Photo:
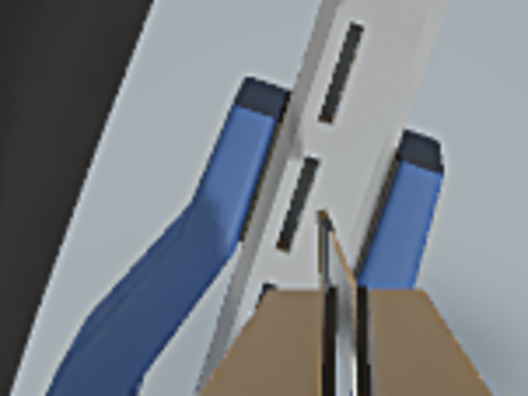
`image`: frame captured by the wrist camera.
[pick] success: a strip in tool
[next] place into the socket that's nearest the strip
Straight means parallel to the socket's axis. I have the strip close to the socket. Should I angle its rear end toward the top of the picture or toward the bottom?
Top

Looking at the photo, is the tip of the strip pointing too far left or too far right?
It's pointing too far left.

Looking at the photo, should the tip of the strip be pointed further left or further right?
It should be pointed further right.

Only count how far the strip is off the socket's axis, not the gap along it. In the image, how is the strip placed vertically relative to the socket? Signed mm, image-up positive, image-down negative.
-3.4 mm

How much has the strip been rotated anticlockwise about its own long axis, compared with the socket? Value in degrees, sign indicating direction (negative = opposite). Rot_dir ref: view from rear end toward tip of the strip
20

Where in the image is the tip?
(323, 258)

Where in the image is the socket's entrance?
(297, 204)

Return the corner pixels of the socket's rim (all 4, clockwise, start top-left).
(305, 155), (319, 159), (288, 252), (275, 247)

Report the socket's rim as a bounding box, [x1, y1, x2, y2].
[275, 155, 319, 252]

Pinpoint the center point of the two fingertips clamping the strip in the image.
(346, 305)

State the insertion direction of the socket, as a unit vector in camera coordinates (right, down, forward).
[0.02, -0.29, 0.96]

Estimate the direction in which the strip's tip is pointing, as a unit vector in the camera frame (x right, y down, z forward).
[-0.12, -0.33, 0.93]

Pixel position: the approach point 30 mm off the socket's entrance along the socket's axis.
(286, 261)

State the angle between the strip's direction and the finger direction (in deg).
8

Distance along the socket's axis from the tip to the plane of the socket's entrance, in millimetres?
Unclear from nearly end-on: about 3 to 24 mm. A look from the side would help.

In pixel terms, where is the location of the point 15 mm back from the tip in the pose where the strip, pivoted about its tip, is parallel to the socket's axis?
(320, 291)

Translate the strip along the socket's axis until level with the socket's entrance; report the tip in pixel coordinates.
(325, 227)
